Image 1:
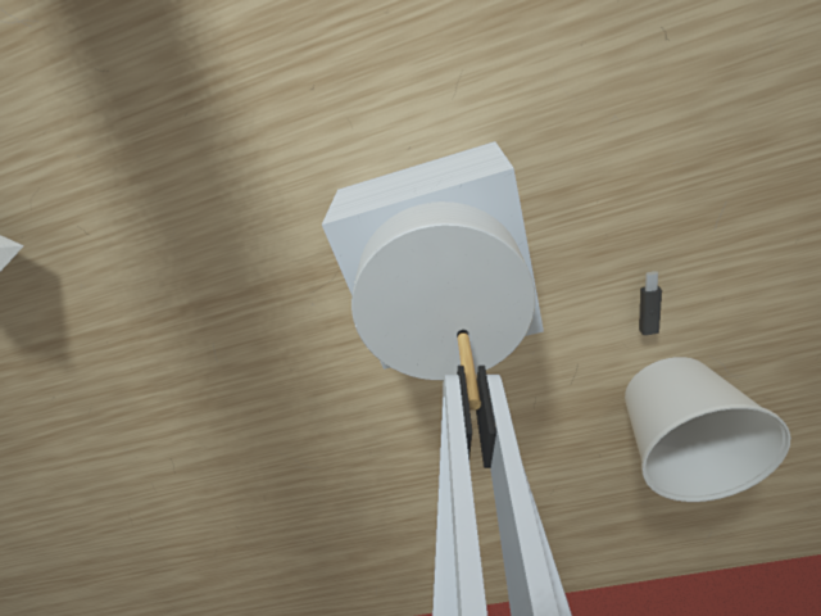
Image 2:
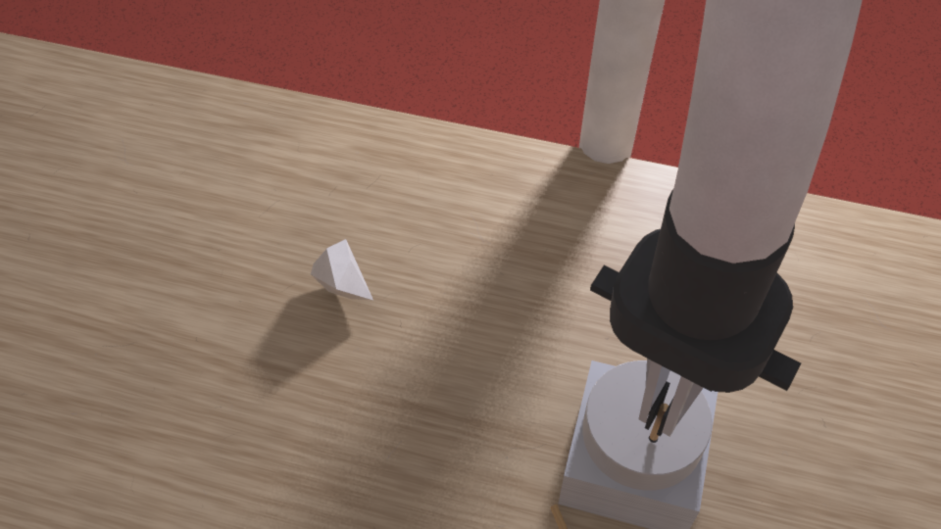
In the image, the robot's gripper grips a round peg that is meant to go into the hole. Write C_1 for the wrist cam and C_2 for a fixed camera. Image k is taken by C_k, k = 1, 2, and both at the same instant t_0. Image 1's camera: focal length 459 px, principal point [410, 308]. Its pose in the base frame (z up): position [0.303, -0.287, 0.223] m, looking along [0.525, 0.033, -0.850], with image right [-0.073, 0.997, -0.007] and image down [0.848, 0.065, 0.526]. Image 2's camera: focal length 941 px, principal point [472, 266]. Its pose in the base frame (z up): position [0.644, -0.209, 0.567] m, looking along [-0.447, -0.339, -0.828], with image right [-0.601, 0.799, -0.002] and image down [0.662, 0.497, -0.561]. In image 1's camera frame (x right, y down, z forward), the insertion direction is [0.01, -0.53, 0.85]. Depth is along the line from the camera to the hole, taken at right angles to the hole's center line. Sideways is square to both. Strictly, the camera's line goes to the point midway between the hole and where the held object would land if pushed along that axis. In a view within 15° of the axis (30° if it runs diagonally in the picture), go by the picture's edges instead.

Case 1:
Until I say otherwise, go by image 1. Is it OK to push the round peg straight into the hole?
Yes. It's lined up and straight, so guide it straight in.
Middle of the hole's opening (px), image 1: [463, 334]
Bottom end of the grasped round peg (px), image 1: [463, 338]
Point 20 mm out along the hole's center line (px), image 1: [467, 366]
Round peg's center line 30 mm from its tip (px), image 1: [471, 389]
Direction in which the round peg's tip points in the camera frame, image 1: [0.01, -0.53, 0.85]
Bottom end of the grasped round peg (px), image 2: [653, 436]
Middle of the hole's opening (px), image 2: [653, 438]
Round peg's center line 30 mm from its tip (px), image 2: [662, 413]
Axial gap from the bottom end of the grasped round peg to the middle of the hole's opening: 3 mm
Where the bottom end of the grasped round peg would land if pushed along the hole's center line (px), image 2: [653, 438]
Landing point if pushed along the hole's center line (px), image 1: [462, 334]
